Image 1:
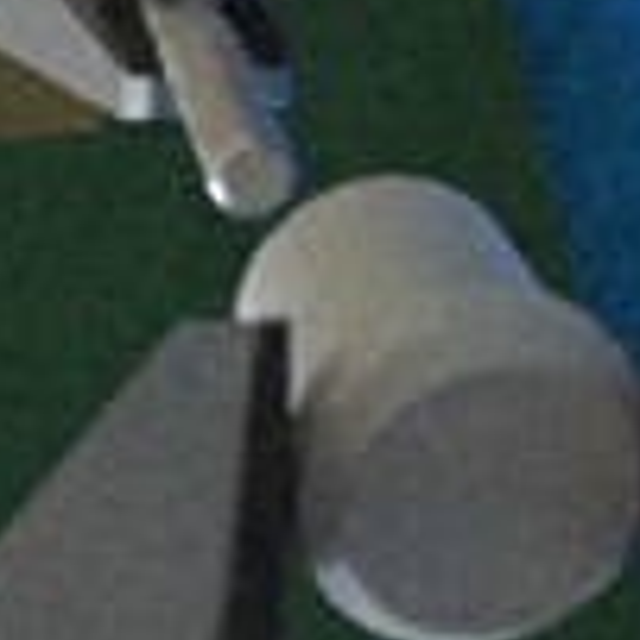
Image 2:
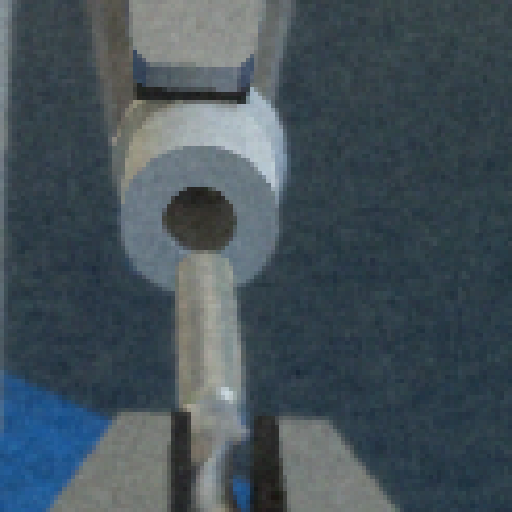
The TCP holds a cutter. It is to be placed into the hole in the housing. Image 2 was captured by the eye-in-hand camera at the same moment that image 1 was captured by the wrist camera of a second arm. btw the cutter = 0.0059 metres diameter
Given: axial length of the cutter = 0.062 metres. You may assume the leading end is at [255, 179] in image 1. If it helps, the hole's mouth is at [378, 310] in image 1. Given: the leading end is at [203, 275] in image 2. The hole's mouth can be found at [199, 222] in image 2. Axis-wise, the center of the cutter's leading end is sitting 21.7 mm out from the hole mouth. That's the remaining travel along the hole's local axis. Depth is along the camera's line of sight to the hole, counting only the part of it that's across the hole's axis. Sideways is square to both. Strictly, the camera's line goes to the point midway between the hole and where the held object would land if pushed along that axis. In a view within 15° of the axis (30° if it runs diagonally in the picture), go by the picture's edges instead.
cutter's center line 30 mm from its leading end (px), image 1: [192, 34]
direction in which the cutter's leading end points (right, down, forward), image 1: [0.19, 0.47, -0.86]
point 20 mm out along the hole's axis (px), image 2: [199, 295]
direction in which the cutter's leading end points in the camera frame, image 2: [0.00, -0.57, 0.82]
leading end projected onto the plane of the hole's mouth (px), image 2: [203, 198]
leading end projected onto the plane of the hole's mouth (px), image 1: [333, 319]
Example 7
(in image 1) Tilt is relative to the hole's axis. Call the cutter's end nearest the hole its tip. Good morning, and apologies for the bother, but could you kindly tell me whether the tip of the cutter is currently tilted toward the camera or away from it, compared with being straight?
Toward
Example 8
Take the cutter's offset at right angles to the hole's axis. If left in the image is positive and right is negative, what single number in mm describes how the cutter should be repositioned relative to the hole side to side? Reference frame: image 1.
-2.6 mm
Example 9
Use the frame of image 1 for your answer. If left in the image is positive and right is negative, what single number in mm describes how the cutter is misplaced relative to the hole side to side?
+2.6 mm
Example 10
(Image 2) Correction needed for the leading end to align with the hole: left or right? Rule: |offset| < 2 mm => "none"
none
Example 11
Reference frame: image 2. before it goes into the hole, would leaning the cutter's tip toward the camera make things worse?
yes
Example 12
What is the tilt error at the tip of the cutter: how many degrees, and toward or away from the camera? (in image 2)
4° toward the camera
